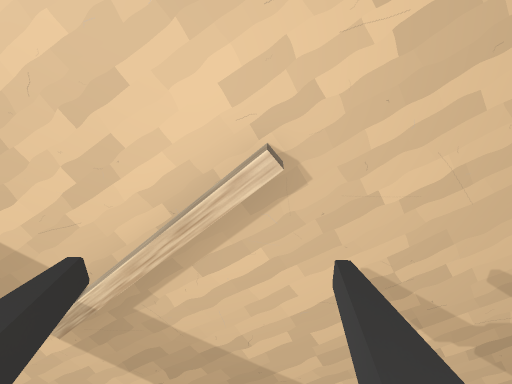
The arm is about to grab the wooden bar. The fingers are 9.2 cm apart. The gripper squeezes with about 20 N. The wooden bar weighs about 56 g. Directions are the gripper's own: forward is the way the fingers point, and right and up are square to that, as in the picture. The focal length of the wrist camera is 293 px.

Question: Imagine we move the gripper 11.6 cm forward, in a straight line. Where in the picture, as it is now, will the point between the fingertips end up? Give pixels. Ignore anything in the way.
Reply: (237, 168)

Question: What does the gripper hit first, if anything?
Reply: Nothing
